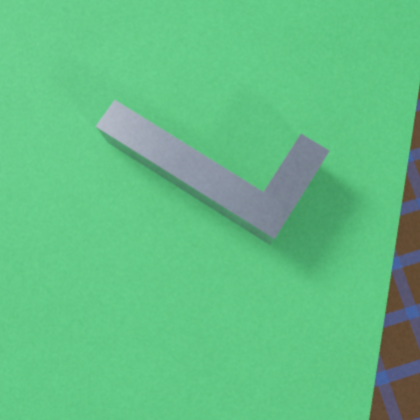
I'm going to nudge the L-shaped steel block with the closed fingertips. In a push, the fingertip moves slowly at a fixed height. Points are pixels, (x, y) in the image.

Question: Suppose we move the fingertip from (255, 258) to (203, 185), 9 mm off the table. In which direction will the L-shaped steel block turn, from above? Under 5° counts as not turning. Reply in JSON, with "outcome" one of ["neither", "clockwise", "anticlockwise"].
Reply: {"outcome": "neither"}
